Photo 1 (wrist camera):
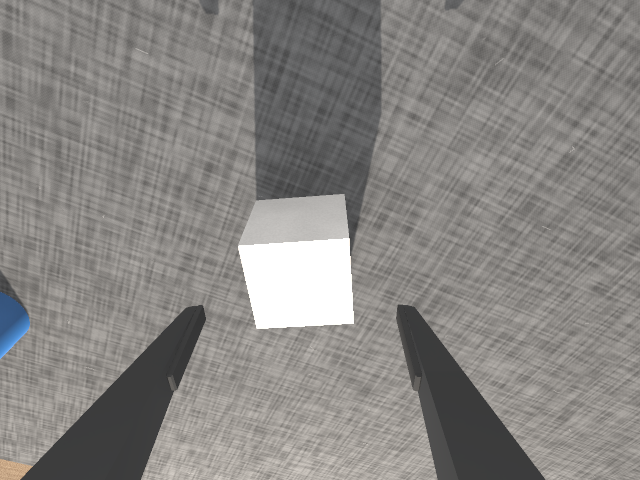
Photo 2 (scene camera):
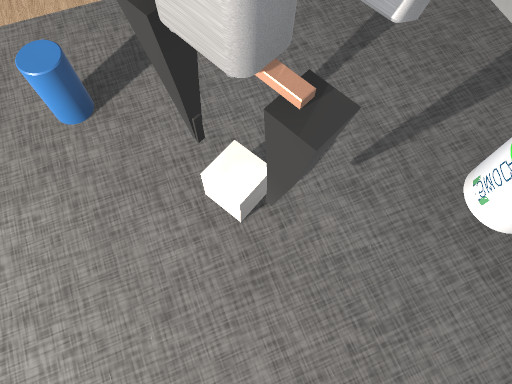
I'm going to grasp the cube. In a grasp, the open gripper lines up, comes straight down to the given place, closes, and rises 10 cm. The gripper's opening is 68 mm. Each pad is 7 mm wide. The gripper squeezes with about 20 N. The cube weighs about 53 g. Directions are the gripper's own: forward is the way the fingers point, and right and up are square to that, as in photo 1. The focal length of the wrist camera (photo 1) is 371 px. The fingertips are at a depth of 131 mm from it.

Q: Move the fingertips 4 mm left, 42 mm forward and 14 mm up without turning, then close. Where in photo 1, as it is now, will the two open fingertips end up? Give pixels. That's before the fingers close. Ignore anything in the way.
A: [218, 223] and [375, 222]

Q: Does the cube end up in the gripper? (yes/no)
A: yes
